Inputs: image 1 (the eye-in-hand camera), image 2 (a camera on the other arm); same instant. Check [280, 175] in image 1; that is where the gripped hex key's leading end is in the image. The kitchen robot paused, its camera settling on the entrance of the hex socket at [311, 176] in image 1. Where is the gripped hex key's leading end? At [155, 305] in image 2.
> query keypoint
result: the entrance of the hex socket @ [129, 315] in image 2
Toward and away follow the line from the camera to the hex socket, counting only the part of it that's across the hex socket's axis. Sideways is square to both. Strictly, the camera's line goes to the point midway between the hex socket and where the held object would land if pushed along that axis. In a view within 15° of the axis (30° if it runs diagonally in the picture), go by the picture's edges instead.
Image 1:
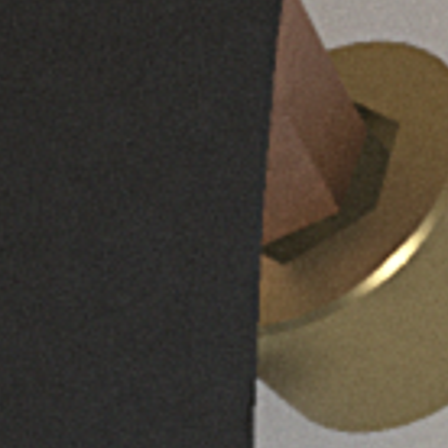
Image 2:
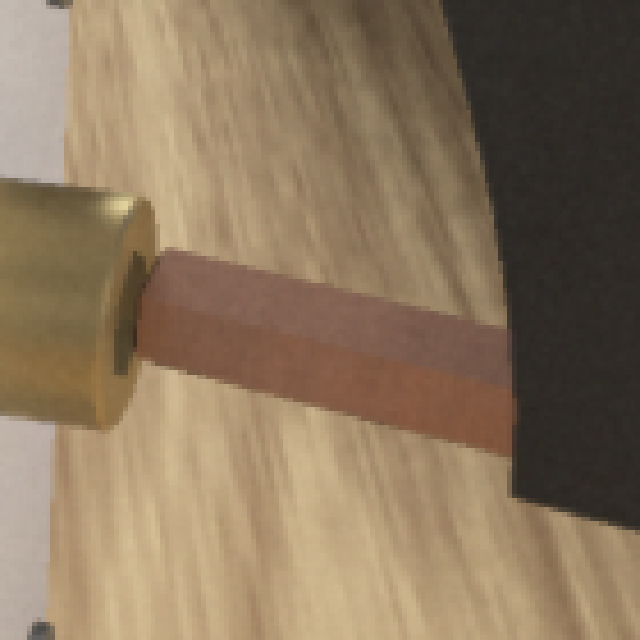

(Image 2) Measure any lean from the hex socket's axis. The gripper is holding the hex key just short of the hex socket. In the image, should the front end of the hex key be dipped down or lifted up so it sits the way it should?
down

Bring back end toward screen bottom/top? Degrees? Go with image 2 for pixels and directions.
Toward screen top, 5.6°

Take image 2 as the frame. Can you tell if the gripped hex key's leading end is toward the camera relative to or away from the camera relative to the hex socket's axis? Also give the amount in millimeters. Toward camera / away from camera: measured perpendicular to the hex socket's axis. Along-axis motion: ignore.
0.2 mm away

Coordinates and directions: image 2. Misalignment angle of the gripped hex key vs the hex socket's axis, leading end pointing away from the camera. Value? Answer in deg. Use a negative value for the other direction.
+10.7

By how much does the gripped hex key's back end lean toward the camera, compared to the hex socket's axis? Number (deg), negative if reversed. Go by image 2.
+10.7

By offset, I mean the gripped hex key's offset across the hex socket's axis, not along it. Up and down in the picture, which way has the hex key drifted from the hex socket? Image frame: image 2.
Up

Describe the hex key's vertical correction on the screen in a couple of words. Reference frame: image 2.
Move it down

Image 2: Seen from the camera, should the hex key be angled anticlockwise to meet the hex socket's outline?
Yes

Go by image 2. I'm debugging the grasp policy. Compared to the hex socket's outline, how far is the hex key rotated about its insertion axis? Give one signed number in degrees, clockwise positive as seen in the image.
2.5°
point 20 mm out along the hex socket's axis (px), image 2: [383, 351]
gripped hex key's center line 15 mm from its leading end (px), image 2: [333, 350]
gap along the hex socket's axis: 1.8 mm
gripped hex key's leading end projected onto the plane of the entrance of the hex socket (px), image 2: [132, 302]
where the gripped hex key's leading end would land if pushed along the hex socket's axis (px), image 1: [296, 191]

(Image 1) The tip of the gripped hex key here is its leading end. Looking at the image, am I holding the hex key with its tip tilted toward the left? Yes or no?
Yes

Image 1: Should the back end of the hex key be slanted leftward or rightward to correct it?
It should be slanted leftward.
